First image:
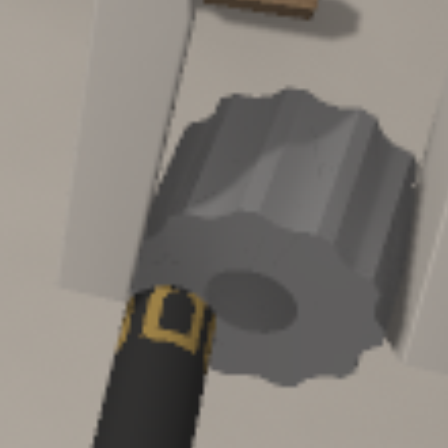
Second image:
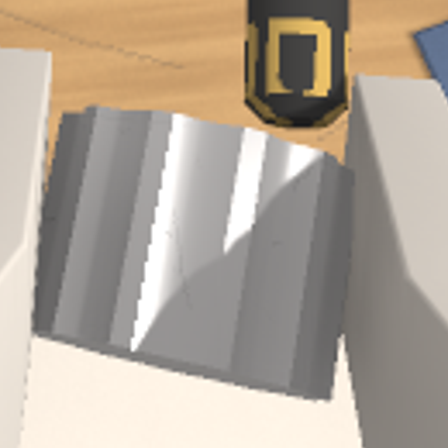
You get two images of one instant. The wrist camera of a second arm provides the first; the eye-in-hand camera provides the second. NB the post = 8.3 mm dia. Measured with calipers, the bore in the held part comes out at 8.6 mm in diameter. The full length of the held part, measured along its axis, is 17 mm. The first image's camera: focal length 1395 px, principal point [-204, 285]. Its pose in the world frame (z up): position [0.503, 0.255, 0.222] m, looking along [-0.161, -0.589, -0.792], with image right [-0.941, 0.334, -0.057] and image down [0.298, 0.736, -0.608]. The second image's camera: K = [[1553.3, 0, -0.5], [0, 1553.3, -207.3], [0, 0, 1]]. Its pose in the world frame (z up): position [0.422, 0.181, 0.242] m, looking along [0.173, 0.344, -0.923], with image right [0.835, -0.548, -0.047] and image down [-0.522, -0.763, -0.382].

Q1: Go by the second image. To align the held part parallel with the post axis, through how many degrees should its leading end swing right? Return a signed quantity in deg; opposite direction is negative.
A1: -8

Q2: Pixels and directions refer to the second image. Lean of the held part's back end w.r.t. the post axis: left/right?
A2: Left

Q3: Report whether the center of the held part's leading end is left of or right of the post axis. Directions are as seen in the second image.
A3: Left

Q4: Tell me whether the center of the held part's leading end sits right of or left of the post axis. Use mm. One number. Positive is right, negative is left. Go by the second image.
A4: -6.8
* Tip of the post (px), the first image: [173, 303]
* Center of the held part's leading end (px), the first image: [250, 302]
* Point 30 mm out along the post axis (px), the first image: [220, 86]
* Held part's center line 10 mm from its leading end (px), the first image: [277, 228]
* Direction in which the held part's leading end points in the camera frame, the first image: [-0.45, 0.72, -0.53]
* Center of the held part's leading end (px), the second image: [208, 147]
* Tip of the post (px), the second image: [295, 123]
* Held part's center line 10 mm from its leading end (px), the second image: [186, 274]
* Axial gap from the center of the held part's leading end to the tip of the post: 2.5 mm
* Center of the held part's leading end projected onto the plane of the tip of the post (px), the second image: [210, 117]
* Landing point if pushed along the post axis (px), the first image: [246, 322]
